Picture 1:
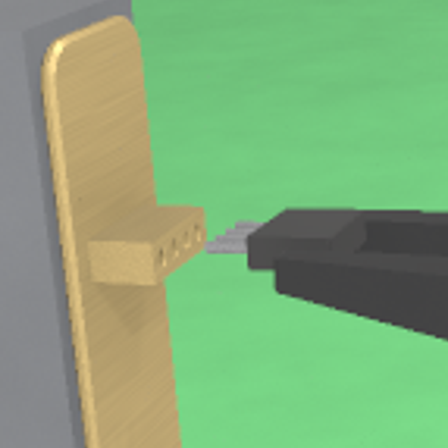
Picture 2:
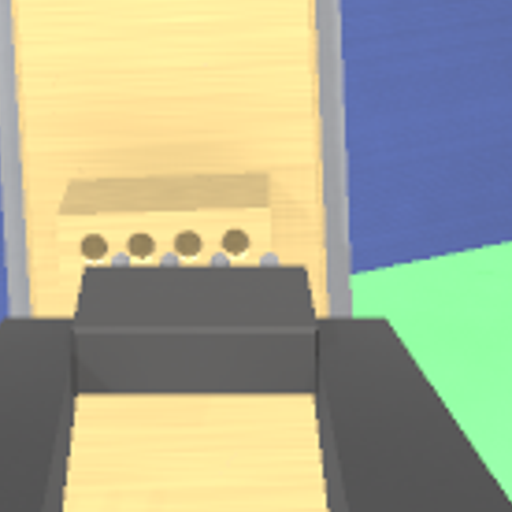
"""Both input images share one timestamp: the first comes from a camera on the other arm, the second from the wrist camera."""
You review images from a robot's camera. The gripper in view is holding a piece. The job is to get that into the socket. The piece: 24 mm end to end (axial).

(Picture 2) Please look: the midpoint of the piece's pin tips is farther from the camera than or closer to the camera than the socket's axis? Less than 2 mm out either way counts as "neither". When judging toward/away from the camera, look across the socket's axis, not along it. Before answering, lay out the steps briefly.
Picture 2: leading end at [195, 262], socket at [164, 246]
Picture 1: leading end at [222, 236], socket at [180, 244]
Let g be the gap along the axis, d the offset away from picture 2's camera, and s the offset to the right in picture 2
s ≈ 3.4 mm
In picture 2 it looks 1.0 mm out along the axis: 0.35 g + 0.94 d - 0.03 s = 1.0
In picture 1 it looks 7.4 mm out along the axis: 0.91 g + 0.06 d + 0.41 s = 7.4
Solving: g = 6.7 mm, d = -1.3 mm
Final answer: neither
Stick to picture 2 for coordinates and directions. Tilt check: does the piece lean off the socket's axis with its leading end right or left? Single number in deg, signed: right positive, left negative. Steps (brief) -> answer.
Leading end at [195, 262]
20 mm back along its center line: [195, 344]
If it were straight, that would be at [187, 344]
The difference has a component of 7.9 px right
At about 11.24 px/mm, that's 7.9 / 11.24 = 0.7 mm
Its rear end leans asin(0.7 / 20) = 2° that way, so its leading end points left
Final answer: -2
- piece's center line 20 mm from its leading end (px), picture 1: [328, 239]
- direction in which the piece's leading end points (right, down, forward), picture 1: [-0.95, -0.05, 0.32]
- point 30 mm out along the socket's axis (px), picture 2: [145, 369]
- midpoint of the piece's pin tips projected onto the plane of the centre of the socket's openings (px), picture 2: [197, 239]
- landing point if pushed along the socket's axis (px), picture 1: [188, 235]
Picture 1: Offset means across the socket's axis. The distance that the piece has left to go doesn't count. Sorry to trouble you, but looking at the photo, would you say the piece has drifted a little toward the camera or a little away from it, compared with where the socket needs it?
away
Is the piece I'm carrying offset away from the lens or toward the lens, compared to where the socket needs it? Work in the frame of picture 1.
It's offset away from the lens.
